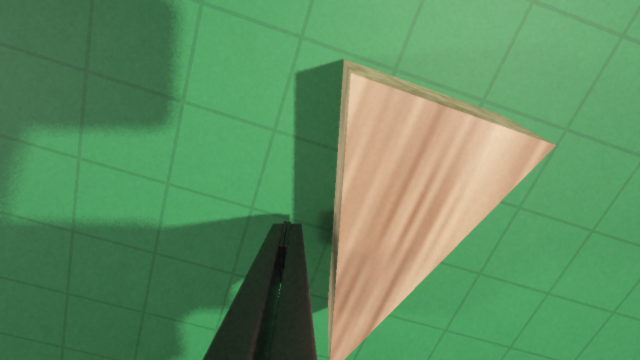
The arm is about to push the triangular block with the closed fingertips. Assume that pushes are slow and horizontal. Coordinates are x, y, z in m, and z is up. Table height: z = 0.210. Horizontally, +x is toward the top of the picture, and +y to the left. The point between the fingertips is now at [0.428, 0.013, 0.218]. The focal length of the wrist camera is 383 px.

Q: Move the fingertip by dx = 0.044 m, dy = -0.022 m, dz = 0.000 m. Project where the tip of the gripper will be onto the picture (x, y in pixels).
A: [355, 113]

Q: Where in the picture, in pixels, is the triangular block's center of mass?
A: [394, 193]

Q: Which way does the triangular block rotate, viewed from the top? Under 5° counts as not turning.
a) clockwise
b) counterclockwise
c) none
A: a

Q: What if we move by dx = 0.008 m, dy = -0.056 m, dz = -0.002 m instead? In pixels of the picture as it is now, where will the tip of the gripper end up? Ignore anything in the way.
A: [449, 215]

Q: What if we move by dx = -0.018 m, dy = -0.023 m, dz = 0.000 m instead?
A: [353, 282]

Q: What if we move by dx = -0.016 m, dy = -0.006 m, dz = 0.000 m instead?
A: [307, 277]

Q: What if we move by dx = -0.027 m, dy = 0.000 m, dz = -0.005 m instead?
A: [291, 291]

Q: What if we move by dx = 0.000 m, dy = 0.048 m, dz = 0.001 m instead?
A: [148, 240]

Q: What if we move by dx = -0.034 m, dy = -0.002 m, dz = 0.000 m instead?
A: [295, 315]
